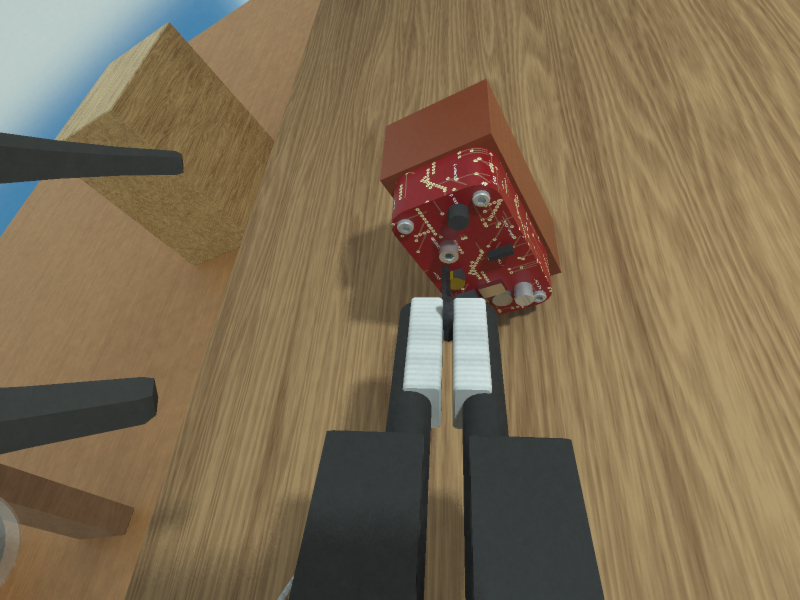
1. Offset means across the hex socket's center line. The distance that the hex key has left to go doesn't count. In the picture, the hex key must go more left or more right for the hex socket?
More right
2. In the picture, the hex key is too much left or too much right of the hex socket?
Too much left
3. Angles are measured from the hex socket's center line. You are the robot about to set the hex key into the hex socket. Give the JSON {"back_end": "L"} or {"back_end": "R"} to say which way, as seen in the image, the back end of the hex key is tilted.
{"back_end": "R"}
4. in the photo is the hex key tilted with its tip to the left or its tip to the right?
left
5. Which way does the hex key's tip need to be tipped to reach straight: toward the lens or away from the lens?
Toward the lens, by 17°.
